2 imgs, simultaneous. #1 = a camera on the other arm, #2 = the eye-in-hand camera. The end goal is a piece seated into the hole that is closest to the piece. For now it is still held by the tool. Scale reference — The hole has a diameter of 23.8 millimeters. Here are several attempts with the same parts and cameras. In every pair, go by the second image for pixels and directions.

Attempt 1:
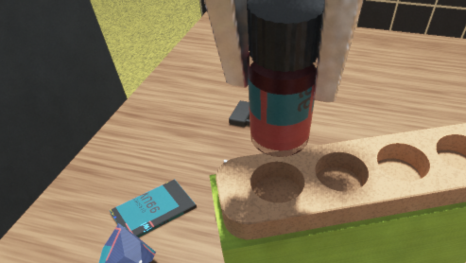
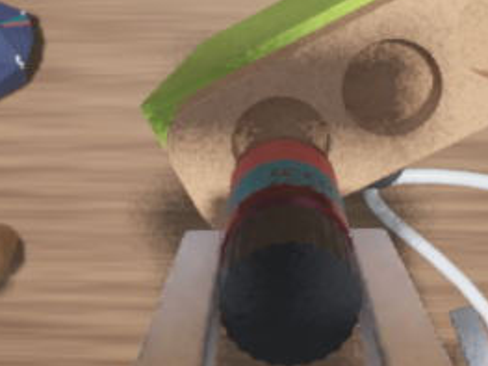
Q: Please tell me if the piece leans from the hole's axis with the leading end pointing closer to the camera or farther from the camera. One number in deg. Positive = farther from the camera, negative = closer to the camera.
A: 0
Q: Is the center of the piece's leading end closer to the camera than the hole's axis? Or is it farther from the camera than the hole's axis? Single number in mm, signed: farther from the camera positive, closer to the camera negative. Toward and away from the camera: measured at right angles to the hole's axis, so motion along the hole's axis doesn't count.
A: 0.0
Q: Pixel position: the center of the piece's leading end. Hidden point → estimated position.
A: (283, 181)

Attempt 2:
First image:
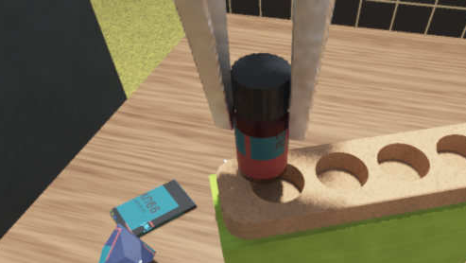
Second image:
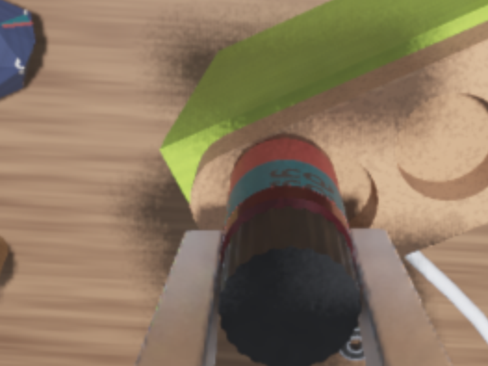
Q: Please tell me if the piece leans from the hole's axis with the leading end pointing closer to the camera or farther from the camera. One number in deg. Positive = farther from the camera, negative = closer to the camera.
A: 0
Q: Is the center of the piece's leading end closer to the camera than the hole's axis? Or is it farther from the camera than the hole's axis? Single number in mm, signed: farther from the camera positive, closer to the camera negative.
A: -6.6
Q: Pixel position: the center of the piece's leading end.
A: (283, 179)
